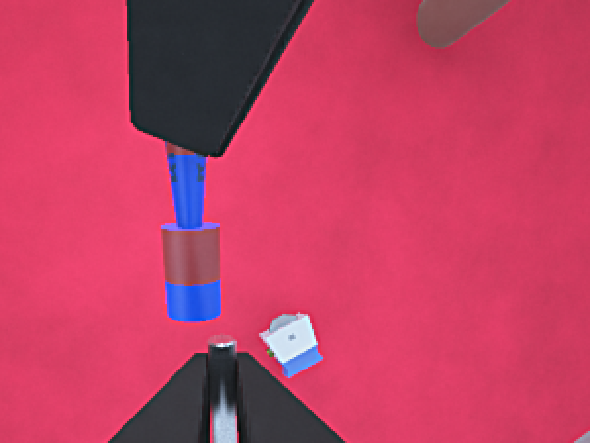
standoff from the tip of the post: 7 mm
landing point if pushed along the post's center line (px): (195, 339)
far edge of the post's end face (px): (220, 334)
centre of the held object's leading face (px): (194, 313)
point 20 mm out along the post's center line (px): (219, 263)
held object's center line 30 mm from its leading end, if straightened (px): (187, 188)
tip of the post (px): (221, 339)
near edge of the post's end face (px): (221, 344)
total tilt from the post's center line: 0 degrees
